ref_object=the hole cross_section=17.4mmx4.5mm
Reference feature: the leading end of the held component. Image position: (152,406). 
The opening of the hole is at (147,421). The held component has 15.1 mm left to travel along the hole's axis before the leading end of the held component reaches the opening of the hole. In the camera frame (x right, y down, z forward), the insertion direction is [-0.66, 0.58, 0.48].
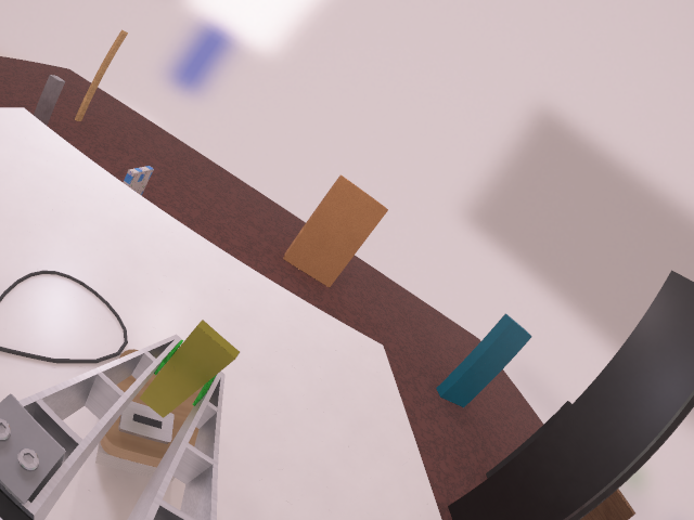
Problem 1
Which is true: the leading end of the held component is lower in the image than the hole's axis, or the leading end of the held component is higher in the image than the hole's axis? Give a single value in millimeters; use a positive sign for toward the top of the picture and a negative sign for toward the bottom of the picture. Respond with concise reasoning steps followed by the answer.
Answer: Tip at (152,406), hole at (147,421)
Gap along the axis ≈ 15.1 mm
Pushed straight in, it lands at (147,411)
Its miss has a component of 8.7 px toward the top of the picture
Scale that way ≈ 1.6 px/mm
Offset = 8.7 / 1.6 = 5.4 mm
Answer: 5.4

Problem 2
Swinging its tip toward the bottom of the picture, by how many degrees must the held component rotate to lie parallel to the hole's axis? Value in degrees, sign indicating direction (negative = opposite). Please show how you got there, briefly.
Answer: Tip at (152,406)
50 mm back along its center line: (180,377)
If it were straight, that would be at (176,378)
The difference has a component of 3.0 px toward the top of the picture
At about 2.15 px/mm, that's 3.0 / 2.15 = 1.4 mm
Its tail end leans asin(1.4 / 50) = 2° that way, so its tip points toward the bottom of the picture
Answer: -2

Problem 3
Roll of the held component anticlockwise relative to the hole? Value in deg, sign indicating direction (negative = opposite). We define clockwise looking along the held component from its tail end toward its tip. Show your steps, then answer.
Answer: Across its tip, its midline runs from (141,396) to (164,415)
Matched to the hole, that would run from (138,401) to (166,410)
So it's rolled about 25° clockwise
Answer: -25
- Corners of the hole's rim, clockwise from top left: (133,413), (162,421), (161,428), (132,420)
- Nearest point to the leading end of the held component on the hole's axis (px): (152,416)
